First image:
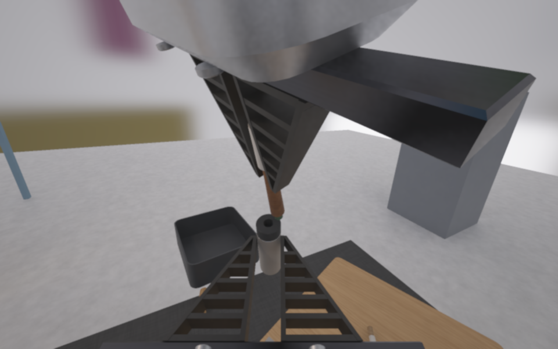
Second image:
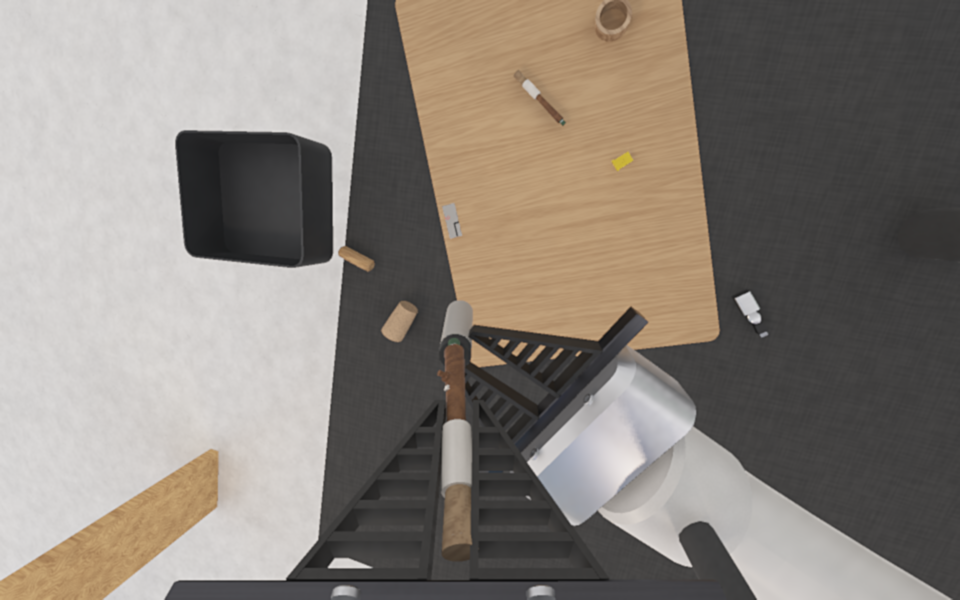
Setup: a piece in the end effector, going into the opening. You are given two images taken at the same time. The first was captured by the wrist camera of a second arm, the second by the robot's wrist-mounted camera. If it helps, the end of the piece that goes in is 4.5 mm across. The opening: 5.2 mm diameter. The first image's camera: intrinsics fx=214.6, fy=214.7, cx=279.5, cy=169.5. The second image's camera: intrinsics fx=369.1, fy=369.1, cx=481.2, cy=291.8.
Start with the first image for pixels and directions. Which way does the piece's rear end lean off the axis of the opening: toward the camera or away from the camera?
toward
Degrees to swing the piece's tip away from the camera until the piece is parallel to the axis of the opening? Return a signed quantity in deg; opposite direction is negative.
-9.2
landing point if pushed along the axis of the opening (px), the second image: (454, 341)
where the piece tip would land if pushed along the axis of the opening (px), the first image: (278, 217)
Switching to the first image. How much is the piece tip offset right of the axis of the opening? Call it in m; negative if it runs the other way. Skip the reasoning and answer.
0.0054
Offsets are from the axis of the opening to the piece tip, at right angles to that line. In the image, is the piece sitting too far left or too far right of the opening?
Right
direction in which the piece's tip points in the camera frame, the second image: [-0.08, -0.53, 0.85]
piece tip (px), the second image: (454, 342)
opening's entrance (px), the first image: (268, 223)
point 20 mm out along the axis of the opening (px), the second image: (451, 387)
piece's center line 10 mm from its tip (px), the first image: (276, 205)
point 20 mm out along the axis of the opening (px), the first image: (266, 194)
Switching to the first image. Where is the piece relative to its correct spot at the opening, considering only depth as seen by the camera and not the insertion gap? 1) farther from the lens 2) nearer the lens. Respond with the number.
1
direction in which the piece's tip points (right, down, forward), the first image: [0.10, 0.68, 0.73]
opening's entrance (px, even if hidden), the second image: (454, 356)
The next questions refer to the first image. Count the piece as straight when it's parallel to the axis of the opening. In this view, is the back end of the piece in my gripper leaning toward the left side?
Yes
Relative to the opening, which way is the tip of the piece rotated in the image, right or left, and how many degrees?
Right, 5.9 degrees
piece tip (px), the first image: (278, 216)
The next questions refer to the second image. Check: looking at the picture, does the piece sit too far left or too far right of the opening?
Too far left
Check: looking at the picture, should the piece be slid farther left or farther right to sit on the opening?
Farther right
